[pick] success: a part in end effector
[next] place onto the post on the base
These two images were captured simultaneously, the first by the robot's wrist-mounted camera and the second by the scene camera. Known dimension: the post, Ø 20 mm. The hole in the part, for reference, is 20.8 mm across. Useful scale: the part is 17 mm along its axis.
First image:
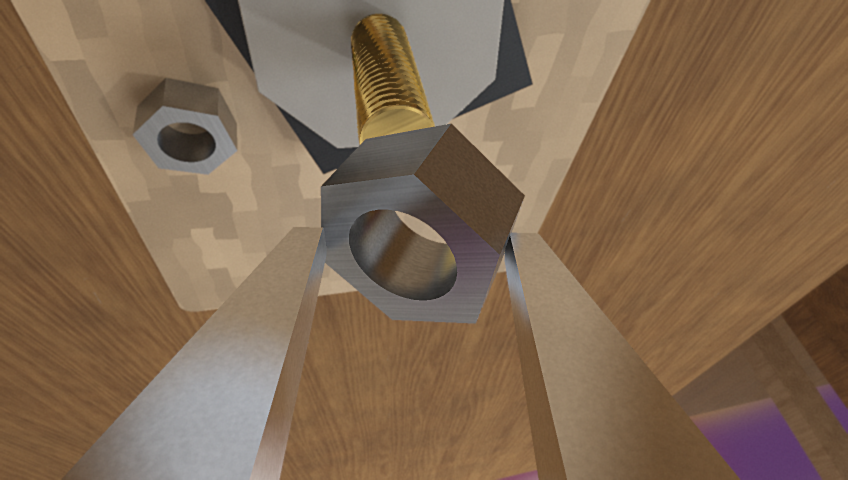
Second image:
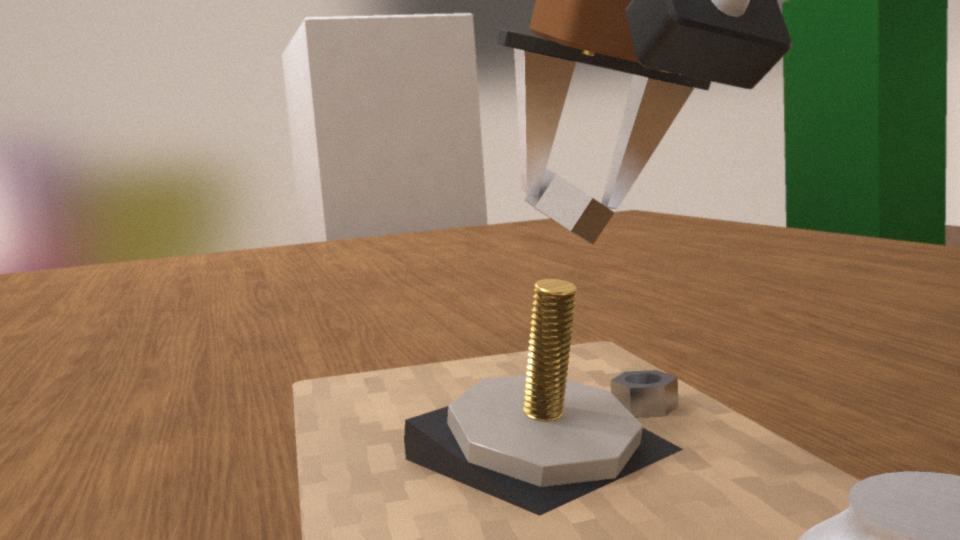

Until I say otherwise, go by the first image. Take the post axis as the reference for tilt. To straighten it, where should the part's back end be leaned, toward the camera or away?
It should be leaned away from the camera.
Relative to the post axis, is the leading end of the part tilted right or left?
right
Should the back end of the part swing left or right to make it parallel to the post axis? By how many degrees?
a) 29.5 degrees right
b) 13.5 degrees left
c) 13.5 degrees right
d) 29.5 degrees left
a
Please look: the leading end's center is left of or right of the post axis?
right
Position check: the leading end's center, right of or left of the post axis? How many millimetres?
right, 5 mm
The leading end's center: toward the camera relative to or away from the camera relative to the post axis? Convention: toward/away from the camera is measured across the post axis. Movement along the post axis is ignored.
toward
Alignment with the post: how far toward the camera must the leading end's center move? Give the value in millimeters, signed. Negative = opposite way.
-4
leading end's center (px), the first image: x=436, y=202
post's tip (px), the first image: x=398, y=141
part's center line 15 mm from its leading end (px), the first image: x=405, y=250
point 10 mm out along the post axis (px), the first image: x=402, y=164
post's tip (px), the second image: x=556, y=285
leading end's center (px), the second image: x=558, y=222
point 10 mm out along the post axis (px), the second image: x=558, y=264
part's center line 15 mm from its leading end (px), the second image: x=576, y=193
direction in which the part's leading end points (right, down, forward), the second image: [-0.54, 0.83, 0.12]
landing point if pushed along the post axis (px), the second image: x=551, y=289
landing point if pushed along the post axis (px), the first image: x=415, y=123
